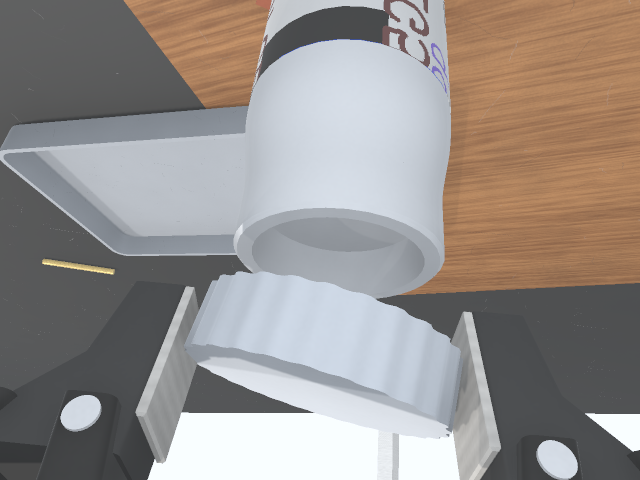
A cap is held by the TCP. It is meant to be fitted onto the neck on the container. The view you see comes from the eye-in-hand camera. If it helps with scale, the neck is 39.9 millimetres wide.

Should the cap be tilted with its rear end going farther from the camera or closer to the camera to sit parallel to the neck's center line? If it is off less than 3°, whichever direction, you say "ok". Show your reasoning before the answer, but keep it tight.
Leading end at (331, 331)
10 mm back along its center line: (314, 387)
If it were straight, that would be at (326, 389)
The difference has a component of 0.3 px farther from the camera
At about 1.18 px/mm, that's 0.3 / 1.18 = 0.3 mm
Its rear end leans asin(0.3 / 10) = 2° that way, so its leading end points closer to the camera
Answer: ok

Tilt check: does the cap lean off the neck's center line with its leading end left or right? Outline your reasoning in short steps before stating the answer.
Leading end at (331, 331)
10 mm back along its center line: (314, 387)
If it were straight, that would be at (326, 389)
The difference has a component of 11.9 px left
At about 5.98 px/mm, that's 11.9 / 5.98 = 2.0 mm
Its rear end leans asin(2.0 / 10) = 12° that way, so its leading end points right
Answer: right
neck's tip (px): (337, 262)
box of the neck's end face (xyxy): [237, 208, 440, 299]
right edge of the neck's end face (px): (437, 270)
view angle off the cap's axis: 74°
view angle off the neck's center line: 64°
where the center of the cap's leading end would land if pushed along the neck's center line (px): (336, 262)
